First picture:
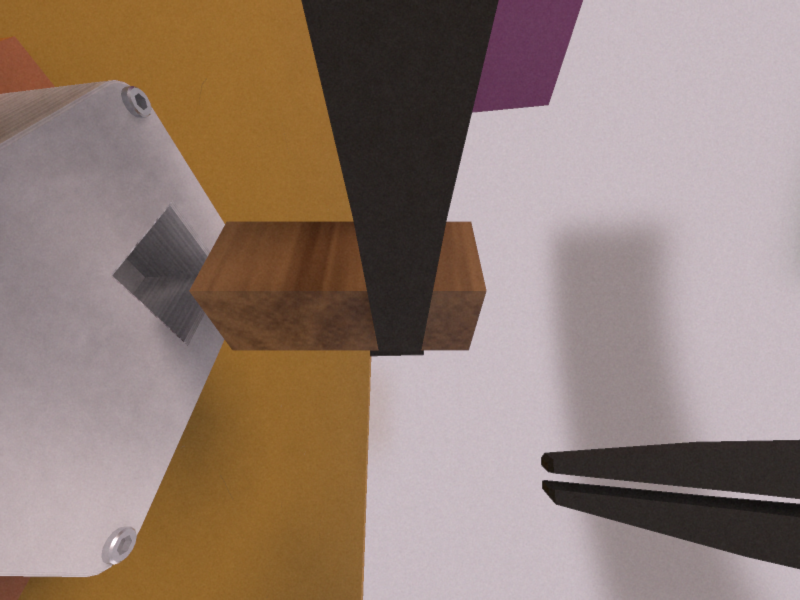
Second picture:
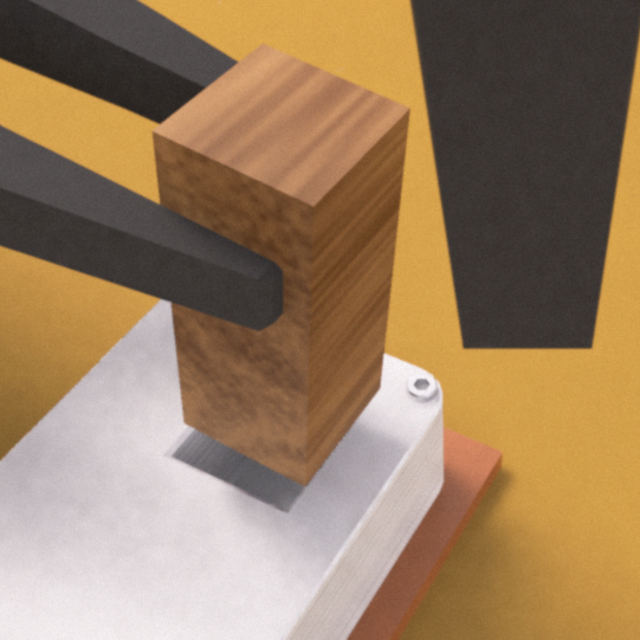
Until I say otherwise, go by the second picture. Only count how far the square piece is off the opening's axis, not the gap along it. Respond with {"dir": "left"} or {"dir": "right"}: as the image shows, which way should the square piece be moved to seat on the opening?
{"dir": "left"}
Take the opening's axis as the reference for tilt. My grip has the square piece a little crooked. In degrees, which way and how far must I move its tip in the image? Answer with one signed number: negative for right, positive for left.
-6°
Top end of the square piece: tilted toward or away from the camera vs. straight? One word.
toward
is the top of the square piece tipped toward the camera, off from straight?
yes
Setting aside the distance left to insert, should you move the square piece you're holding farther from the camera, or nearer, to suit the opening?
Farther
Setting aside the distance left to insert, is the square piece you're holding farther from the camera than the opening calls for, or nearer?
Nearer
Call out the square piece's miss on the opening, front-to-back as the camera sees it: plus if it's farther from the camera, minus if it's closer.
-4.2 mm
